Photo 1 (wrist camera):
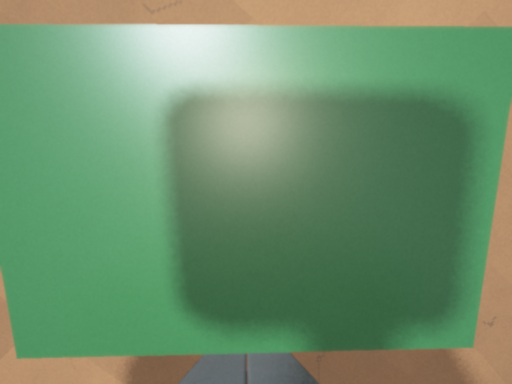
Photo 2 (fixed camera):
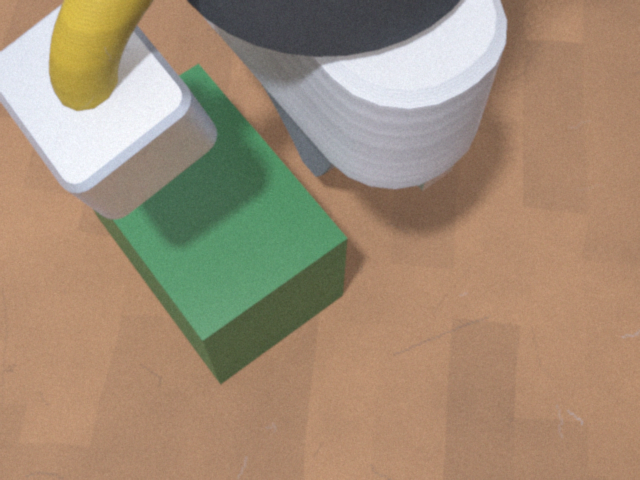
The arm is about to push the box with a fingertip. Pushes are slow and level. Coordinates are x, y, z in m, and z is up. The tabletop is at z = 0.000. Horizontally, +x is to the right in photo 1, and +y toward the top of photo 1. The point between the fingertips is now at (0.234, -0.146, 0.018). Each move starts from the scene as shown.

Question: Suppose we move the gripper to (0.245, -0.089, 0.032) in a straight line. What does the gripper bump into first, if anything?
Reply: The box

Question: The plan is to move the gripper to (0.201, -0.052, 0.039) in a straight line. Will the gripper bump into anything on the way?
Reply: Yes

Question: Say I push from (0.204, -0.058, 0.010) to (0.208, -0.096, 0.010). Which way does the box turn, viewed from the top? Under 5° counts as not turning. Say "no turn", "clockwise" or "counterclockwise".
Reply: counterclockwise

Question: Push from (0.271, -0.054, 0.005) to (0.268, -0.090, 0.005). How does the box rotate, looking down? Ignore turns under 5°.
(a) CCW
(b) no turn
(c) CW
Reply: c

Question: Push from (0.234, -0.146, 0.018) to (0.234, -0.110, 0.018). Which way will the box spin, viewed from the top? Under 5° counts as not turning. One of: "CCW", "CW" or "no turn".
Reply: no turn

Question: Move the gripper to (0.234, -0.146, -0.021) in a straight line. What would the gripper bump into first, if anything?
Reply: The table

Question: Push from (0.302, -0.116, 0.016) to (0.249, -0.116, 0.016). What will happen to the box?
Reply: It slides, and turns clockwise by about 10° (seen from above).

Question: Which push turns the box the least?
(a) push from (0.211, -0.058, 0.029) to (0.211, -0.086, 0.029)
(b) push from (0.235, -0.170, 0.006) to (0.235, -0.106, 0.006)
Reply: (b)
